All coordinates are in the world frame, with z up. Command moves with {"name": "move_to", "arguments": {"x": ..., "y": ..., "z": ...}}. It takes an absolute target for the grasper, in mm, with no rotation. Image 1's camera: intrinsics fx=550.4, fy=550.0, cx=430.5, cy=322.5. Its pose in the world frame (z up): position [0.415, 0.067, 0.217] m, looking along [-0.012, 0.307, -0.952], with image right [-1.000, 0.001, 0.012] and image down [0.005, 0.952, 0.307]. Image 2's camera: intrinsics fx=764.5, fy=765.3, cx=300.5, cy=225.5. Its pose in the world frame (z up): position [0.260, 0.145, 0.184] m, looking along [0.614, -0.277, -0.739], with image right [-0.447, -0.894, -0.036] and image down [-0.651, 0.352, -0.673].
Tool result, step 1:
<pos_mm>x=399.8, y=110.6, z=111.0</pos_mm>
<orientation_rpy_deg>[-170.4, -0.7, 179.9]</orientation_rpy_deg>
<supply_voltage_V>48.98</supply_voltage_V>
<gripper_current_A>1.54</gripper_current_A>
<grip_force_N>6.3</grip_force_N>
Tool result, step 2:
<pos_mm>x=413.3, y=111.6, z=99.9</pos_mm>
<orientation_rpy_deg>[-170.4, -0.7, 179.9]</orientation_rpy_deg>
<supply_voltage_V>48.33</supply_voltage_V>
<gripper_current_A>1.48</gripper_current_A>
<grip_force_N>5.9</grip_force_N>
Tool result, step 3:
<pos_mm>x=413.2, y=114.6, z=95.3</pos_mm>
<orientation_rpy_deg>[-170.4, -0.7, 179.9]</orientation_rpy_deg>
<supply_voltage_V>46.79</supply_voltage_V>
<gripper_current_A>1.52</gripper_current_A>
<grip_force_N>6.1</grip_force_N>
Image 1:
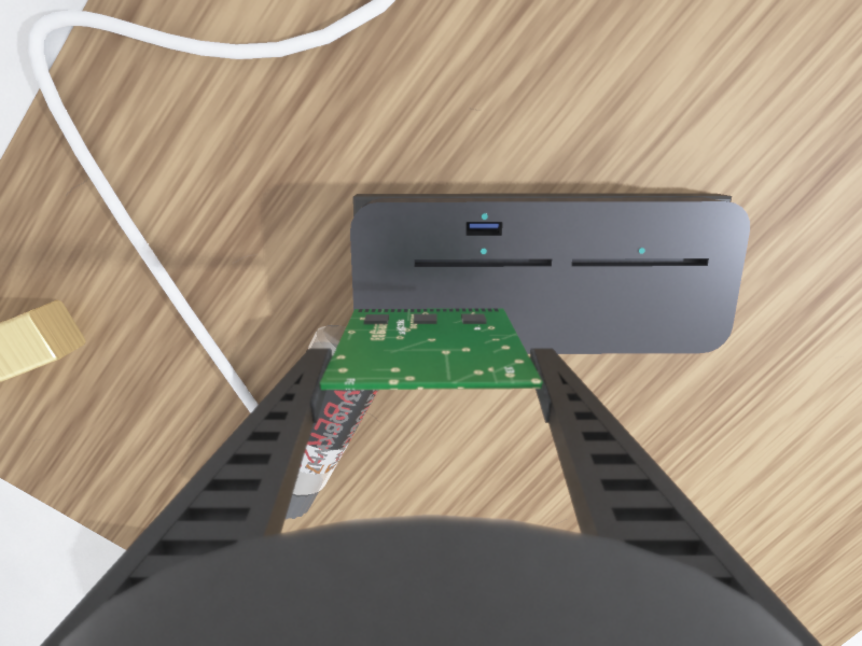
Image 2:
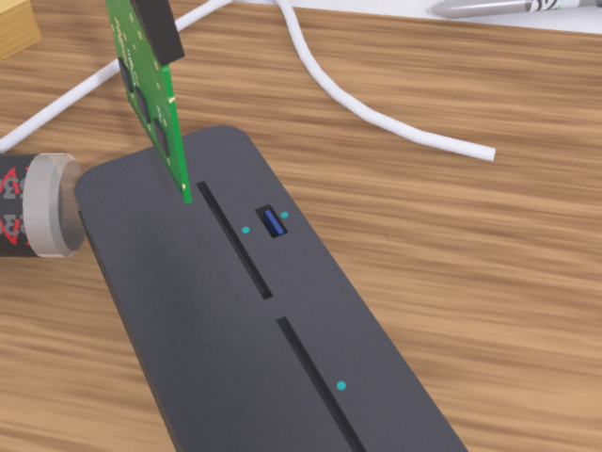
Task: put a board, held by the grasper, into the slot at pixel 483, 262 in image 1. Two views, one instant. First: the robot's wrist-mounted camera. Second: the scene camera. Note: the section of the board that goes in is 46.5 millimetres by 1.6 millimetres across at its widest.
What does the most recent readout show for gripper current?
1.52 A
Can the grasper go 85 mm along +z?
{"name": "move_to", "arguments": {"x": 413.2, "y": 114.6, "z": 180.3}}
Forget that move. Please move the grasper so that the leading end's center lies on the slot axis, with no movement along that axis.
{"name": "move_to", "arguments": {"x": 394.3, "y": 103.9, "z": 95.3}}
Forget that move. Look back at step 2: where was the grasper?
x=413.3, y=111.6, z=99.9
